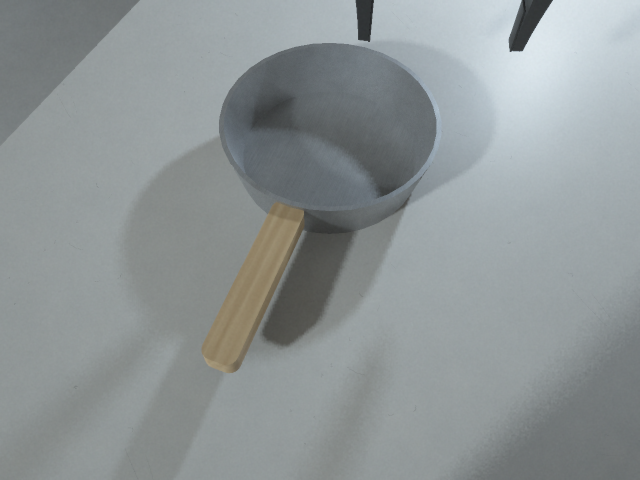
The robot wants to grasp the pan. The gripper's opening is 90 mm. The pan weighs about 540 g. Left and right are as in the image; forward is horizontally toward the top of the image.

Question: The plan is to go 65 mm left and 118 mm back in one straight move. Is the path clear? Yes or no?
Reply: Yes
